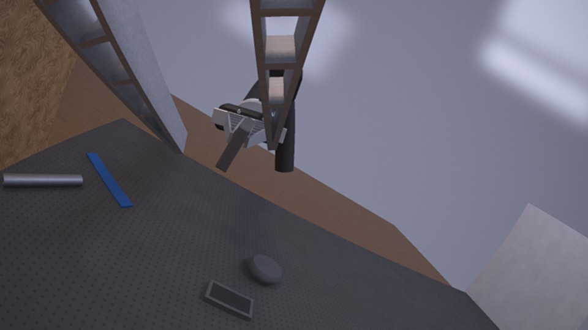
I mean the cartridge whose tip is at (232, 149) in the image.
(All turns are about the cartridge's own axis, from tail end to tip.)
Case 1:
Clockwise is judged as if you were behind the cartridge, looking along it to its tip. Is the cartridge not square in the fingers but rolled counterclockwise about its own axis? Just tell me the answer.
Yes
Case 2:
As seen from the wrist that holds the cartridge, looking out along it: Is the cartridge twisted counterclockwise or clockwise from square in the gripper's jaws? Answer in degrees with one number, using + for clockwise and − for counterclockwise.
-15
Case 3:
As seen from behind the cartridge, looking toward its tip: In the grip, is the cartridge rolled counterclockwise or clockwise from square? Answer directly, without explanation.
Counterclockwise
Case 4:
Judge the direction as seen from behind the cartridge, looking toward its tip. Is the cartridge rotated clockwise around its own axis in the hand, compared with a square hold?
No
